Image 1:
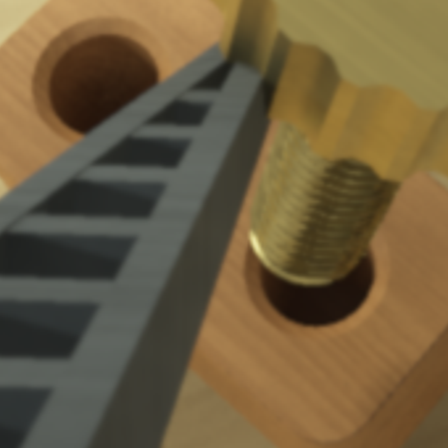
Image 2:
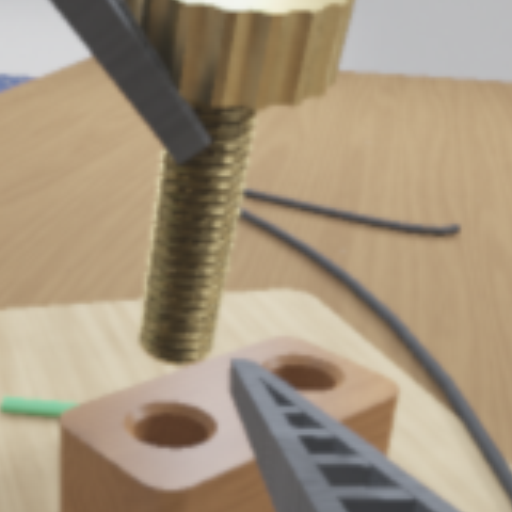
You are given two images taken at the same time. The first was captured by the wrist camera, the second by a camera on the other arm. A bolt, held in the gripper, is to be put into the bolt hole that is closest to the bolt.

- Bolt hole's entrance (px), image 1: (317, 265)
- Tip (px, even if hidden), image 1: (308, 228)
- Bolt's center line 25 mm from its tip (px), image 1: (343, 149)
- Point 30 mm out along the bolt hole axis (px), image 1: (303, 204)
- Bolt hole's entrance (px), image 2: (170, 424)
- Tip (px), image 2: (175, 343)
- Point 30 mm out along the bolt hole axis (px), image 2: (178, 295)
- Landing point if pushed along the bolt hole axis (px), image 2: (170, 424)
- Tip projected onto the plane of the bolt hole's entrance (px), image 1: (317, 265)
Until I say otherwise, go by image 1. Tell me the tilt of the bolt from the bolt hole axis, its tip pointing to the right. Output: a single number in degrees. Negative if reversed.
-12
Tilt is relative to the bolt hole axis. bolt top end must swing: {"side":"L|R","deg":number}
{"side":"L","deg":12}
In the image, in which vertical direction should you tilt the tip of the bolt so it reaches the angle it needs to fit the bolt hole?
Up
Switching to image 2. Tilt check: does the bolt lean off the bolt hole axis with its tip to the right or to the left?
Left
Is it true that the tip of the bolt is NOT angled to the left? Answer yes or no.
no
